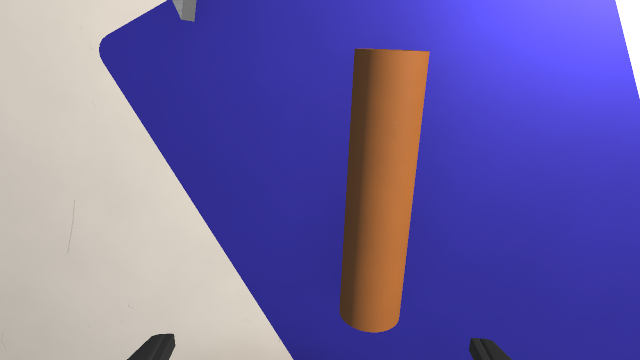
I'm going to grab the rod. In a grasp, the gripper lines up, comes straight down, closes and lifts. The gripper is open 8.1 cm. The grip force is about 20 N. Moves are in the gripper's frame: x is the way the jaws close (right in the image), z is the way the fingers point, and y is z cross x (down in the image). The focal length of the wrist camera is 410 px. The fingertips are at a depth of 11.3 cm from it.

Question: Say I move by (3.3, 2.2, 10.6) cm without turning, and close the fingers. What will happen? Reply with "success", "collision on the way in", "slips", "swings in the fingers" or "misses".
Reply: misses

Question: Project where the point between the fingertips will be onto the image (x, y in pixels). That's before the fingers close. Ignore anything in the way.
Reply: (382, 239)

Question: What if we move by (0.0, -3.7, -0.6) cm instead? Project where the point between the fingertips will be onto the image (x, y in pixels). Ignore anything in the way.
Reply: (324, 228)

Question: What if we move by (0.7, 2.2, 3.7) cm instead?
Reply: (338, 323)

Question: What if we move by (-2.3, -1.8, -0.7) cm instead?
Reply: (231, 299)

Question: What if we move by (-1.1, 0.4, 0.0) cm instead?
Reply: (284, 353)

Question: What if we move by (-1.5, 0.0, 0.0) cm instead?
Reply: (266, 340)

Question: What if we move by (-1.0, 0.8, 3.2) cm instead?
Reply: (293, 297)
